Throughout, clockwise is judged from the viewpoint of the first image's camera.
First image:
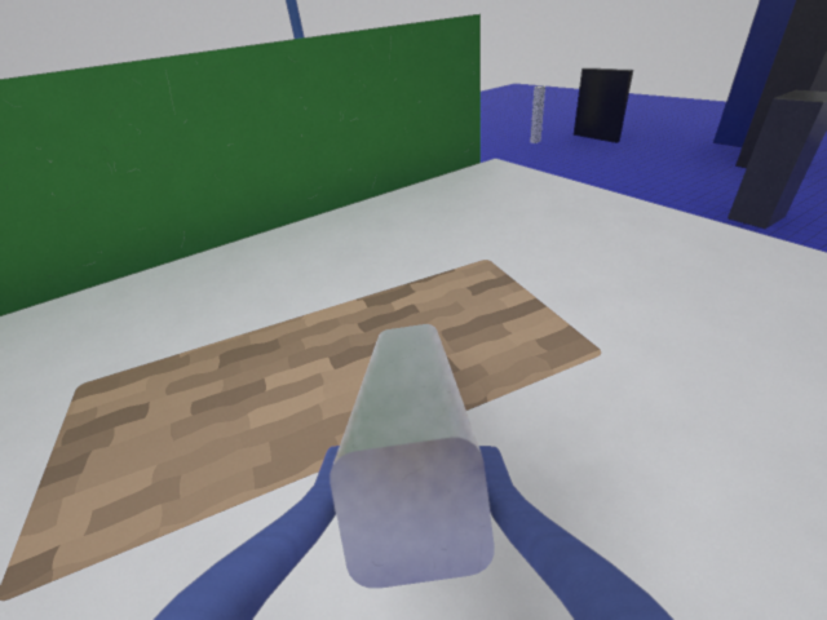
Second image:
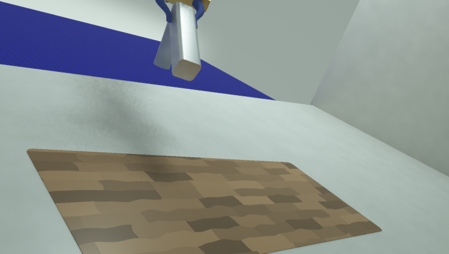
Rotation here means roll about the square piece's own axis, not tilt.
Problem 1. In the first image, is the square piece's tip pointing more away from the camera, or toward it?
Away
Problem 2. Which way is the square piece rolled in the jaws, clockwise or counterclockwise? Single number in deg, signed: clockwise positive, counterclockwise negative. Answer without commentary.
-8
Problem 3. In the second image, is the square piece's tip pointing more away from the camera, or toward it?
Toward
